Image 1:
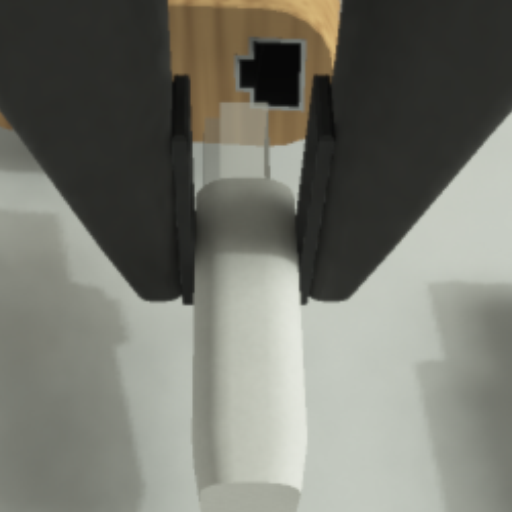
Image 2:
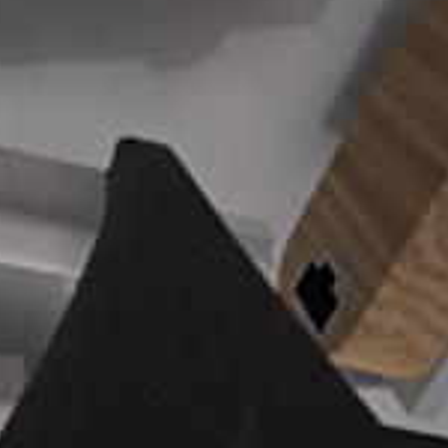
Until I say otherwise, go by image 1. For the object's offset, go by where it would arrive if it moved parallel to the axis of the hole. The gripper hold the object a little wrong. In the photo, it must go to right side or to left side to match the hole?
Right side
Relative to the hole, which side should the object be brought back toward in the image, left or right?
Right
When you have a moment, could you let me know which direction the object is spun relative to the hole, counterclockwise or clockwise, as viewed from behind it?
Clockwise
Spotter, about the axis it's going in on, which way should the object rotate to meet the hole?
Counterclockwise
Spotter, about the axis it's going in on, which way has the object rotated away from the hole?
Clockwise
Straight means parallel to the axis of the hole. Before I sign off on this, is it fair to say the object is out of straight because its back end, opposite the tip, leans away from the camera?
Yes
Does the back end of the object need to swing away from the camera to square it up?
No
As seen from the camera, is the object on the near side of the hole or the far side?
far
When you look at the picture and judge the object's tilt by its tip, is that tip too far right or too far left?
The tip is too far left.
